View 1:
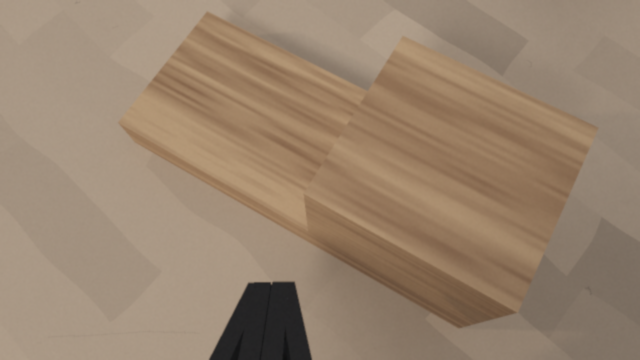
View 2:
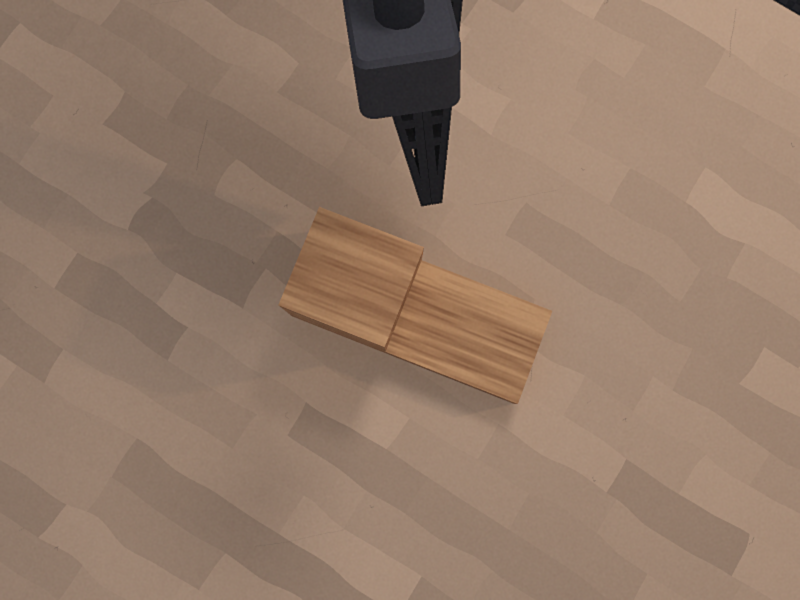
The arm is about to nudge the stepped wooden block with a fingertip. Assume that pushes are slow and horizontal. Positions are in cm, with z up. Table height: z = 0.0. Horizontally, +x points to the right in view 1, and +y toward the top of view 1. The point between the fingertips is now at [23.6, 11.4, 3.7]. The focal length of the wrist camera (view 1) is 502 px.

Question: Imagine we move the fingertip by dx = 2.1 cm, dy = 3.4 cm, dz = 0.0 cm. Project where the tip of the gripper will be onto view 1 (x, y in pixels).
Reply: [370, 163]

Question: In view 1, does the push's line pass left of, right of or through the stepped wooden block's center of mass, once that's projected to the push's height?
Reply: Through it

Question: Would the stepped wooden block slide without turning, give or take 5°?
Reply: Yes.
